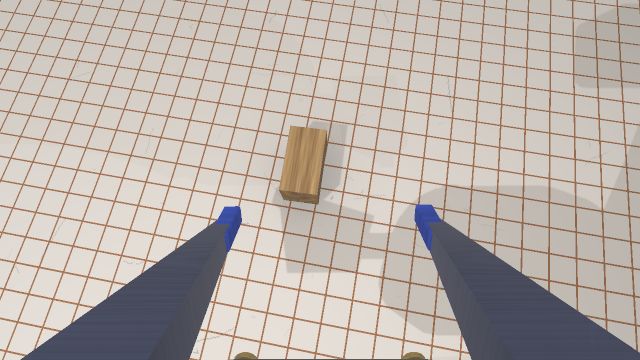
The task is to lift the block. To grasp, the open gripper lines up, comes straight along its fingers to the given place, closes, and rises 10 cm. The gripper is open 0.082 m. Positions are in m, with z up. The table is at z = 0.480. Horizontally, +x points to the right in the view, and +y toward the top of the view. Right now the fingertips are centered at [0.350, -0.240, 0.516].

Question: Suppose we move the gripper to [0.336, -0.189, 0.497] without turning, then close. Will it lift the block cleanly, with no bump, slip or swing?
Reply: Yes.

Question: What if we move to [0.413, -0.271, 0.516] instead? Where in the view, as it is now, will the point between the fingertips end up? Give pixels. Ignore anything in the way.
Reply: [468, 282]

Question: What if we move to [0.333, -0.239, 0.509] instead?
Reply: [292, 215]

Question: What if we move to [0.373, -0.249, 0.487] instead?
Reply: [369, 240]

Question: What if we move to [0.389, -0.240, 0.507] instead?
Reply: [406, 216]

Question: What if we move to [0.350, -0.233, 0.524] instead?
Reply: [327, 194]

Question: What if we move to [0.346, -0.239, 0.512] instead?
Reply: [318, 214]
